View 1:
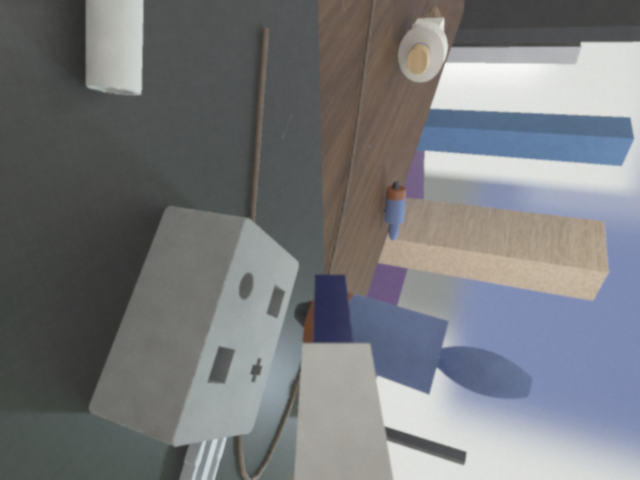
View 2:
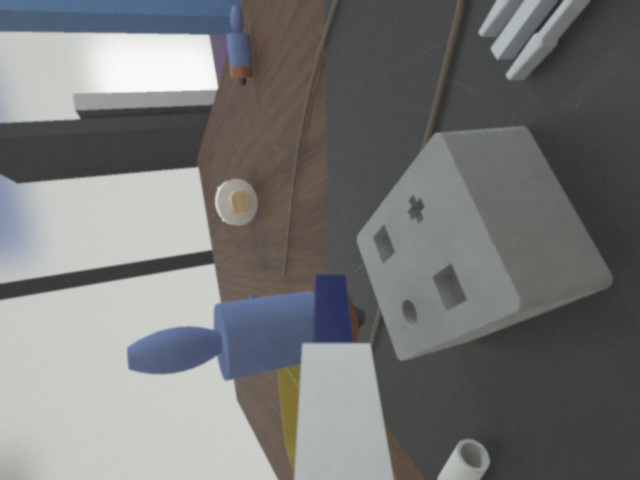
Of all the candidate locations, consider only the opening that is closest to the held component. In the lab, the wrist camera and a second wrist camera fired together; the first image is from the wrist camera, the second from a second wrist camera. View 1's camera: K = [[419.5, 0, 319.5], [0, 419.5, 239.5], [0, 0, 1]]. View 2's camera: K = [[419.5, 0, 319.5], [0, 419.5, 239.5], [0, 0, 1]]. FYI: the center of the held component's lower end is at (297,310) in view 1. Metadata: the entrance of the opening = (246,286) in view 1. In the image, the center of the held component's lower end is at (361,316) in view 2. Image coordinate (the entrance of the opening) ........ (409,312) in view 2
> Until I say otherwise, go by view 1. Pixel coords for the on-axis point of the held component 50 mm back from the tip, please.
(442,358)
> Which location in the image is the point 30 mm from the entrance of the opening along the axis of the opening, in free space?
(323,302)
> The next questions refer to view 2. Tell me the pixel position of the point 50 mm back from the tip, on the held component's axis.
(217,342)
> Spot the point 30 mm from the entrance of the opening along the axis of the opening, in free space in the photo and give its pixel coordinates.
(335,331)
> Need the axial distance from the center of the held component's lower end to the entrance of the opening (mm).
20.8 mm
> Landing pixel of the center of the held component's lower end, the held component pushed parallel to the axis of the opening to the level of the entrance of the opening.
(412,304)
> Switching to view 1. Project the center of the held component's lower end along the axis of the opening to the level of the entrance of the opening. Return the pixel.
(245,298)
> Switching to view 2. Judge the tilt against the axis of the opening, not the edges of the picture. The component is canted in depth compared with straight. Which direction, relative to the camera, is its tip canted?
Away from the camera
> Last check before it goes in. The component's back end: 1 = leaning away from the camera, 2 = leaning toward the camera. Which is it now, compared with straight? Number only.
2
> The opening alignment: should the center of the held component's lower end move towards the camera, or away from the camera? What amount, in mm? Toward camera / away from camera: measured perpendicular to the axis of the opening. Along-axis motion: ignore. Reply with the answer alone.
away, 3.9 mm
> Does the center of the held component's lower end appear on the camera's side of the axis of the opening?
yes
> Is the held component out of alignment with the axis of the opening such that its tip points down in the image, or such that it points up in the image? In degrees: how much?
down, 3°
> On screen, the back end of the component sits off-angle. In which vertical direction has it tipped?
Up
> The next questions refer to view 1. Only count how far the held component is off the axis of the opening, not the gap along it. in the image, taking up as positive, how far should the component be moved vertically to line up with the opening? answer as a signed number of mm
+4.5 mm
